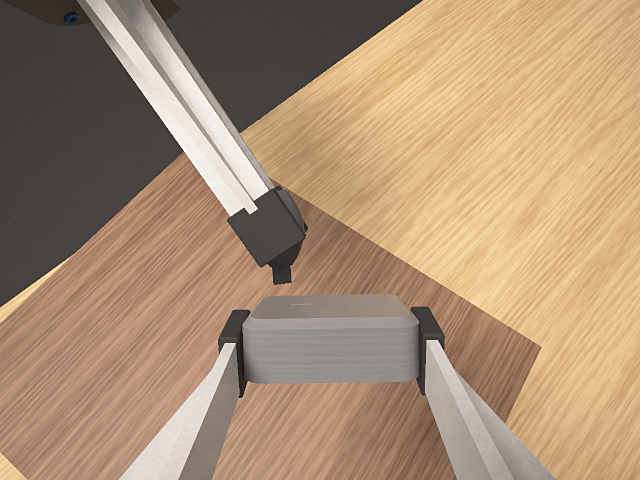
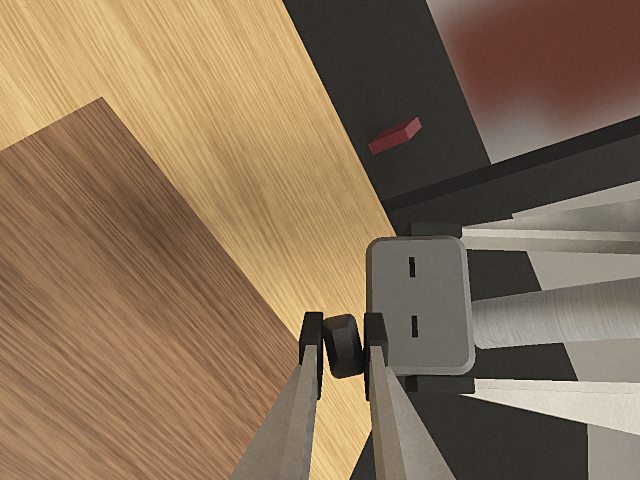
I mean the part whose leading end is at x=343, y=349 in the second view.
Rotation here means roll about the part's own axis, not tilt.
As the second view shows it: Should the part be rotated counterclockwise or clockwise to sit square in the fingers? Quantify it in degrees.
clockwise, 13 deg
